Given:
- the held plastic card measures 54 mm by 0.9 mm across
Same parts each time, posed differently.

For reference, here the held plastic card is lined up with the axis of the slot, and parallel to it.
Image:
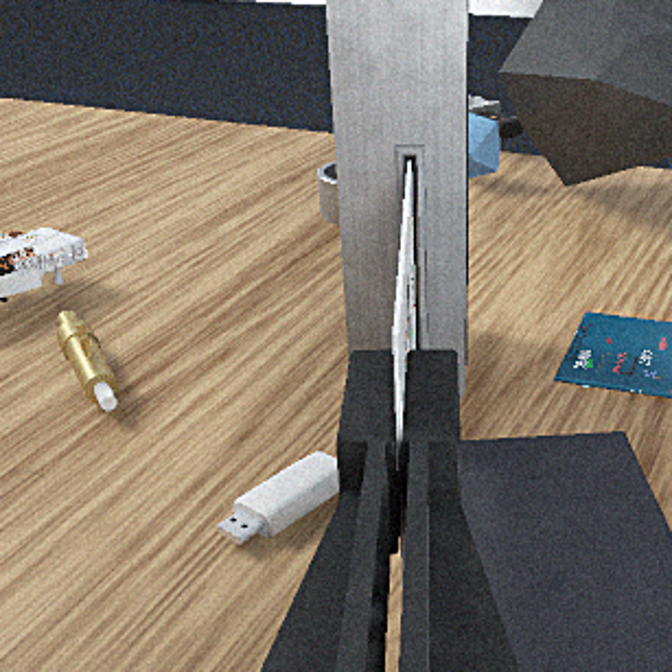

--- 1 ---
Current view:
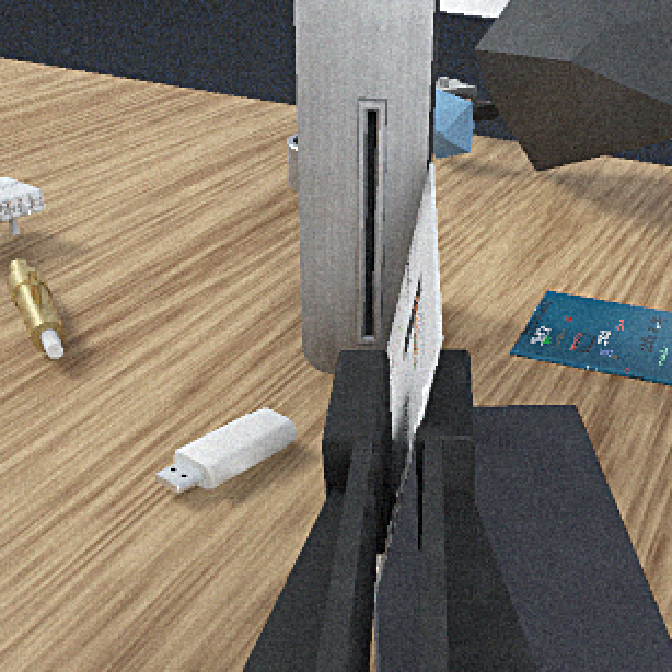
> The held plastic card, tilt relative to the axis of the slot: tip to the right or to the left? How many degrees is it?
1 deg left
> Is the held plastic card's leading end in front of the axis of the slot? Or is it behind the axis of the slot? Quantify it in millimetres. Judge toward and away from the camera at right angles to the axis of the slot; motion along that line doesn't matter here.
8.2 mm behind
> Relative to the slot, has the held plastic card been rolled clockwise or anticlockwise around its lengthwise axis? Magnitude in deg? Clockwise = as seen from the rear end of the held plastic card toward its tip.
10 deg clockwise
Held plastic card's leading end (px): (406, 273)
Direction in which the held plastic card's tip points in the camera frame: [-0.02, -0.51, 0.86]

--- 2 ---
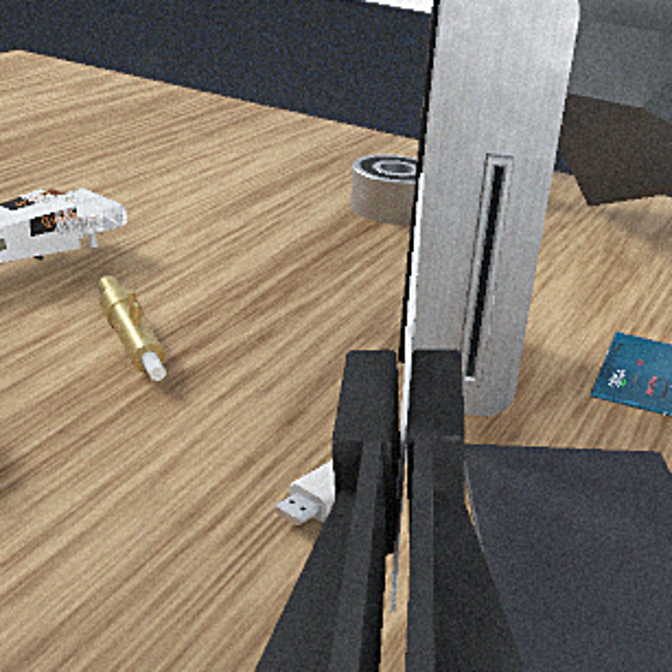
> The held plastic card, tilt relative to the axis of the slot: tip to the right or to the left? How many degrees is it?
0 deg
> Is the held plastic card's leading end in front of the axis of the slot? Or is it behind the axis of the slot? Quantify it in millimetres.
1.2 mm in front
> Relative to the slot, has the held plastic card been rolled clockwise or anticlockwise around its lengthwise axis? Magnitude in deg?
2 deg anticlockwise
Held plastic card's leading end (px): (415, 286)
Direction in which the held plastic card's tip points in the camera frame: [0.00, -0.47, 0.88]

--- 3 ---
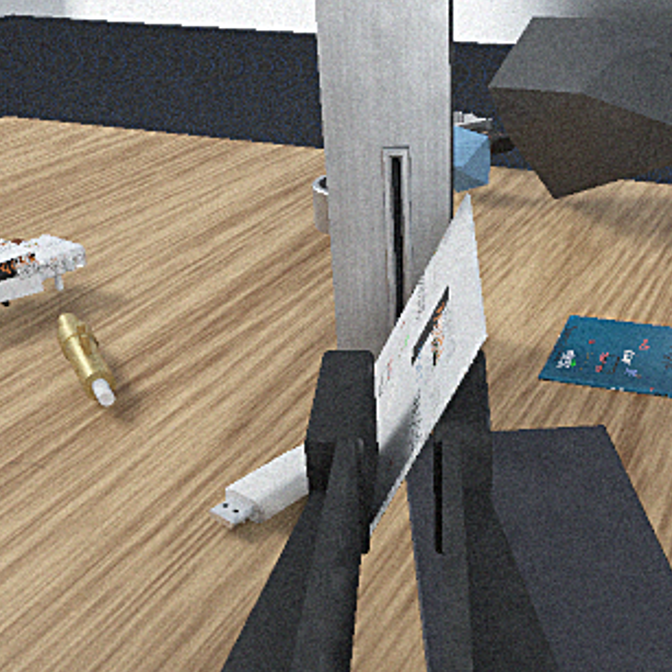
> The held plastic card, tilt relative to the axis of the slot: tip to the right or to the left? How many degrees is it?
0 deg
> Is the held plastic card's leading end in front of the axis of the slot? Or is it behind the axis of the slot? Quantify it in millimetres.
1.6 mm behind
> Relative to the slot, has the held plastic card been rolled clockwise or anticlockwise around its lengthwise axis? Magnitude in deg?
28 deg clockwise
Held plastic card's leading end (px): (414, 294)
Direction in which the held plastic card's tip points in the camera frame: [0.00, -0.44, 0.90]

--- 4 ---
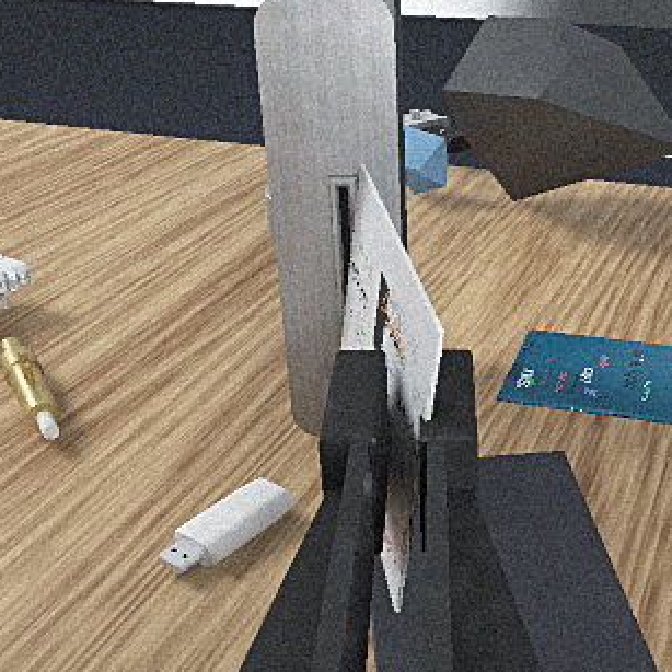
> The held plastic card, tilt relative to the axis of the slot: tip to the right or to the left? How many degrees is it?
9 deg left
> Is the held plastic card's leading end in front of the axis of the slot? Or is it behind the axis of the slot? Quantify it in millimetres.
6.4 mm in front
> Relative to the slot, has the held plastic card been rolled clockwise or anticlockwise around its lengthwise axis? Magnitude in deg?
9 deg clockwise
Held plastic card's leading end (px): (350, 277)
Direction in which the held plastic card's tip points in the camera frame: [-0.21, -0.50, 0.84]
